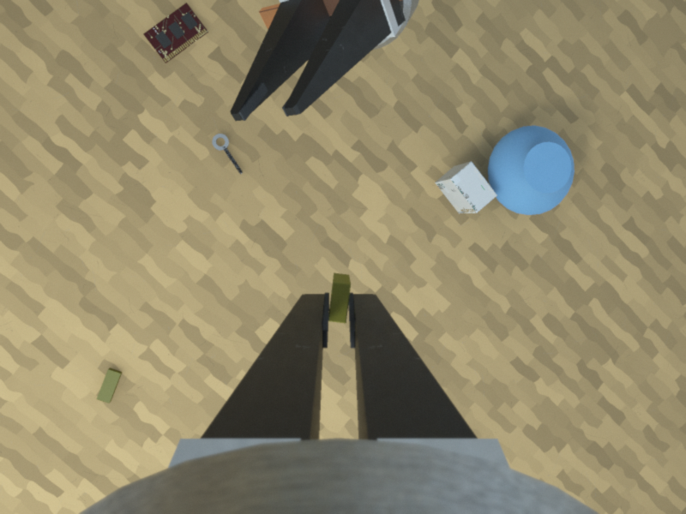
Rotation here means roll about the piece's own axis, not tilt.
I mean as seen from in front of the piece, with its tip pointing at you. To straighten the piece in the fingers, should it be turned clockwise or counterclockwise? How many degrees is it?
7° clockwise

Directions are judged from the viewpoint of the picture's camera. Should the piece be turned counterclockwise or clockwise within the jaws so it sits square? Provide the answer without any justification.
Counterclockwise

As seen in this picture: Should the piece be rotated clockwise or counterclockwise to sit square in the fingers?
Counterclockwise

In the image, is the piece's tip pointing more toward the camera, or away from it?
Away

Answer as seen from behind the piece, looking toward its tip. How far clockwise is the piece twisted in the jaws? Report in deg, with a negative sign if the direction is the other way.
7
